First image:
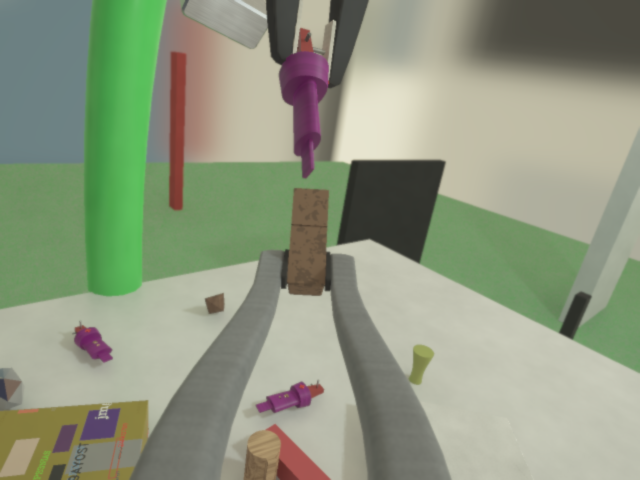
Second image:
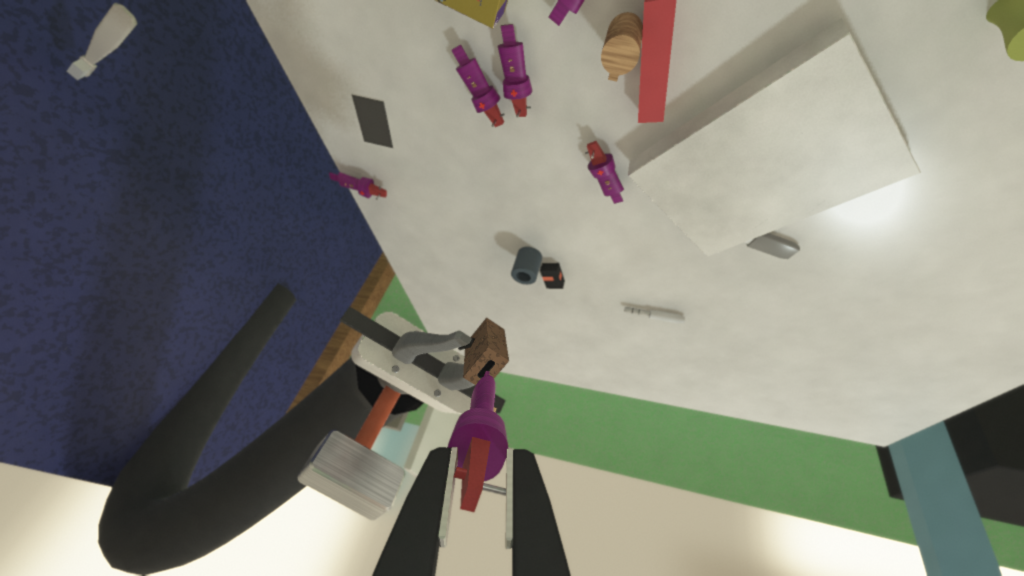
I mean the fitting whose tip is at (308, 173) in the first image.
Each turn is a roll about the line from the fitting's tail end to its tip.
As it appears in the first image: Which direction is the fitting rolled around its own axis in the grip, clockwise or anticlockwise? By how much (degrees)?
anticlockwise, 15°
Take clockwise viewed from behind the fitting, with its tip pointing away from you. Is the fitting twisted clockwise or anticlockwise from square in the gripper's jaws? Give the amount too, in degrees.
clockwise, 15°
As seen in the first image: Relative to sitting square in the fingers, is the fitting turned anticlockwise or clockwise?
anticlockwise
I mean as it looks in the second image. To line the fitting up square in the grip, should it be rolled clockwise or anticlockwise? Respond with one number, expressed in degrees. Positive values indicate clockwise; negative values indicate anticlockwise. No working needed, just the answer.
-15
